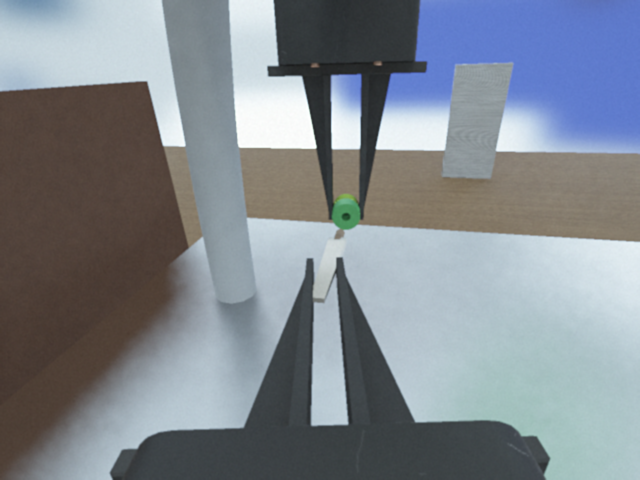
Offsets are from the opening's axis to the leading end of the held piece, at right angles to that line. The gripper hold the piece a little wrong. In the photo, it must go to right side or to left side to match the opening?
Right side

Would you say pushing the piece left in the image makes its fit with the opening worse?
Yes

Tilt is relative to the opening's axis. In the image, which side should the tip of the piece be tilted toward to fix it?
Left

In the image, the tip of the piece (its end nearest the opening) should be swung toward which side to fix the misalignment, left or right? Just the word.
left

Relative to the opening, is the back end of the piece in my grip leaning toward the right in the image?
No
